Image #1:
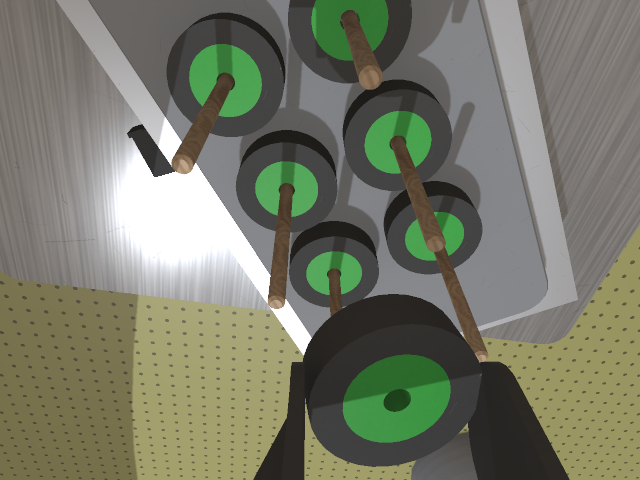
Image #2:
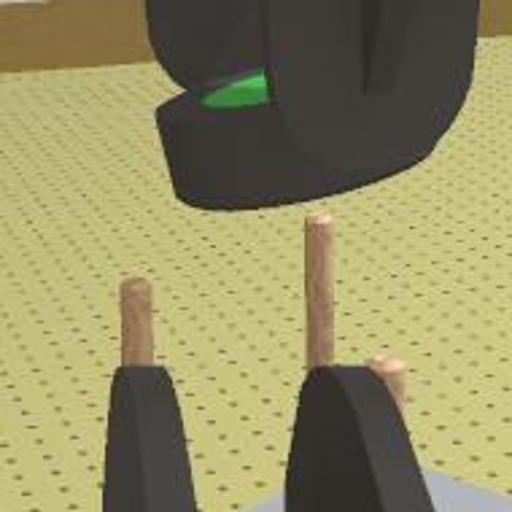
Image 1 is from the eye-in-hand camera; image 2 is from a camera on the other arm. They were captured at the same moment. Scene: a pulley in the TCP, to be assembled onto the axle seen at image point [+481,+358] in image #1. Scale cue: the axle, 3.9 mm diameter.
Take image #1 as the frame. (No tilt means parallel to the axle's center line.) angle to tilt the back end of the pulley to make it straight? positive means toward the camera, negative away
-7°
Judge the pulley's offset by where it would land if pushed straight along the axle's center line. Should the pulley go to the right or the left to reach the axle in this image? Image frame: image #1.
The right
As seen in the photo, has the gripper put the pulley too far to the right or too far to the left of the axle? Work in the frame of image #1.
It has put it too far to the left.
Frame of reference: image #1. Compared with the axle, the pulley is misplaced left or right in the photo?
Left
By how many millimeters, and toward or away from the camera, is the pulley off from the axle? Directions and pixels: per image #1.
23.2 mm toward the camera.
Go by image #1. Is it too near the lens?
Yes
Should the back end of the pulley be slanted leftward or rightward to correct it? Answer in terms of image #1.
It should be slanted leftward.
